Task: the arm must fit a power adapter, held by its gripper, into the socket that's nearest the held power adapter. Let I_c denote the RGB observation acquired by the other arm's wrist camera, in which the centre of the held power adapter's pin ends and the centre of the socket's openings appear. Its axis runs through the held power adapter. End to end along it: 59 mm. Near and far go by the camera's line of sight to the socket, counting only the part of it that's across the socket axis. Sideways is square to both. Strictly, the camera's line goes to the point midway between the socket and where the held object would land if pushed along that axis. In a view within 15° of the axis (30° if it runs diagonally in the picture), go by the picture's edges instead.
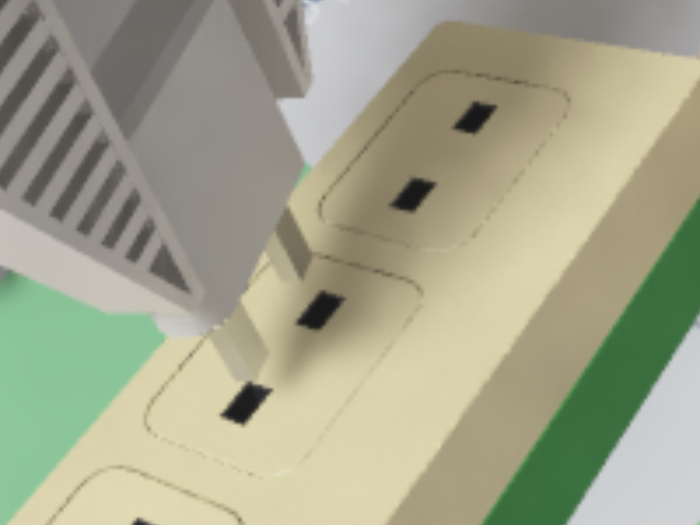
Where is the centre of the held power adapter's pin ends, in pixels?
x=276, y=318
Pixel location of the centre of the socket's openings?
x=283, y=356
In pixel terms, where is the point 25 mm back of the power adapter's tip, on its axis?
x=220, y=214
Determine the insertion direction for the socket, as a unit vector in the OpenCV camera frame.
[0.29, 0.71, 0.64]
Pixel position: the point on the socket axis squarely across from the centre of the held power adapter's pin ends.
x=265, y=323
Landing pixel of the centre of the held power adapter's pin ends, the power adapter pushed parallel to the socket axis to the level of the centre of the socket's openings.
x=294, y=350
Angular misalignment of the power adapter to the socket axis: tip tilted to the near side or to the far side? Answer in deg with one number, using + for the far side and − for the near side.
0.2
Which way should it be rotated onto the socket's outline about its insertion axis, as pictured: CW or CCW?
CW
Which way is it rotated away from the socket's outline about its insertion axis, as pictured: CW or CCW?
CCW
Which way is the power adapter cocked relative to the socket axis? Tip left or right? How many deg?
0.0 degrees
